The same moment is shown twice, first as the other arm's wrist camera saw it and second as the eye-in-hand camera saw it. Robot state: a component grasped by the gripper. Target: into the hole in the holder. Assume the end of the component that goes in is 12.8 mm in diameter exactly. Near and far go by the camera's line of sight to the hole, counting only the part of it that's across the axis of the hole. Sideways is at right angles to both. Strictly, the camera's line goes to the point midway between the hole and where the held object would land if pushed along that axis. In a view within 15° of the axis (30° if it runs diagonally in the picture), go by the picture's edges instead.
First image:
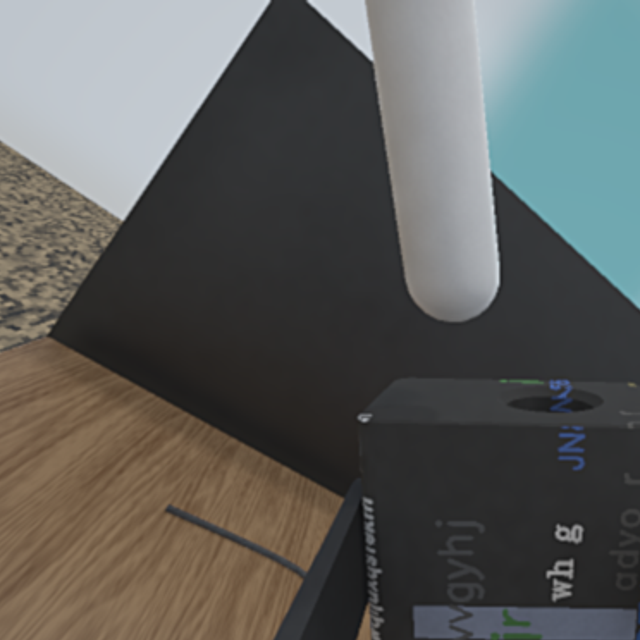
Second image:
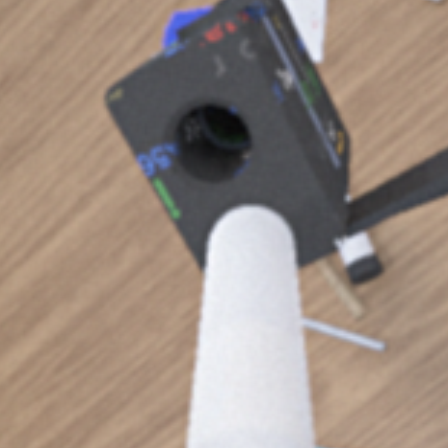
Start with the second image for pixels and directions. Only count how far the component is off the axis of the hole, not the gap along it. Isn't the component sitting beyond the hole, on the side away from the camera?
Yes
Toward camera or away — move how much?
6.6 mm toward the camera.
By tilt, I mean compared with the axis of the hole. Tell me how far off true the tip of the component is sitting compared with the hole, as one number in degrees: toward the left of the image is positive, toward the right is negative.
7°
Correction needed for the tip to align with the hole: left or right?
left
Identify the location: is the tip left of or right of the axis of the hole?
right
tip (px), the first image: [458, 320]
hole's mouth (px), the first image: [550, 398]
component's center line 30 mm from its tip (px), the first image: [429, 76]
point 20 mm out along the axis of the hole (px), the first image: [555, 260]
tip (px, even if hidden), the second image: [251, 233]
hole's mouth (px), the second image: [211, 146]
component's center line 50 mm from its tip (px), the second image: [251, 402]
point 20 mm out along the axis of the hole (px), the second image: [190, 177]
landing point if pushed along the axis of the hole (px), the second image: [259, 212]
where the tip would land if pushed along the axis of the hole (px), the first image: [459, 399]
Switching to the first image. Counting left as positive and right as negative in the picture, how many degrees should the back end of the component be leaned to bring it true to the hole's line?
-6°
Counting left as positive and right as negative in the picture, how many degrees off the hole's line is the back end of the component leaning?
6°
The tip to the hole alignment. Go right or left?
right
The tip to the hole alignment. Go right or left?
right
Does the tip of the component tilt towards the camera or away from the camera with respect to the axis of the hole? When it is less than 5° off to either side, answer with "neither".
neither
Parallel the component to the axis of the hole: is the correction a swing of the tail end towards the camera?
no
